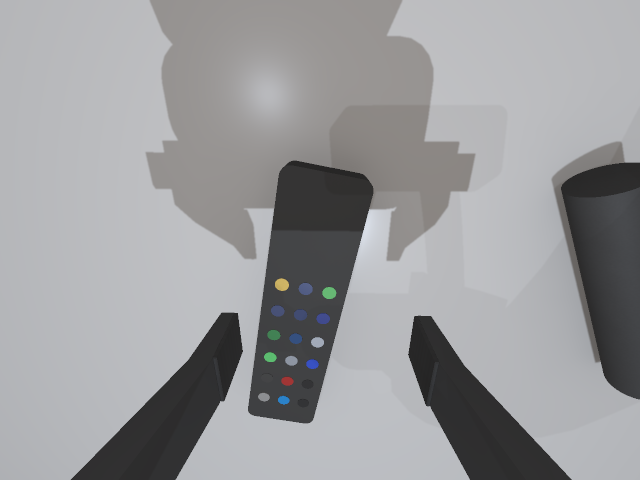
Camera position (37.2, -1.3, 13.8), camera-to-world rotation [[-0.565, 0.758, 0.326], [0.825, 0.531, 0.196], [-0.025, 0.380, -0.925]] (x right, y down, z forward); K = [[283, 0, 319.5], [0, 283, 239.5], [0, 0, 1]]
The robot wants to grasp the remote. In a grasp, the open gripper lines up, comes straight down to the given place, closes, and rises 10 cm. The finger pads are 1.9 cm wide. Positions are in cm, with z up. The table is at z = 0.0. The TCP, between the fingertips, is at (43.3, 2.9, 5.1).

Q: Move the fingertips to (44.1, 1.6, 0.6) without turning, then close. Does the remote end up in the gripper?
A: Yes

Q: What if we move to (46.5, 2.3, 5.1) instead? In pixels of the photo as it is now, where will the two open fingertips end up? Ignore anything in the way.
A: (190, 374) and (347, 377)

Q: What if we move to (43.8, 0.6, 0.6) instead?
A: (221, 258) and (346, 259)
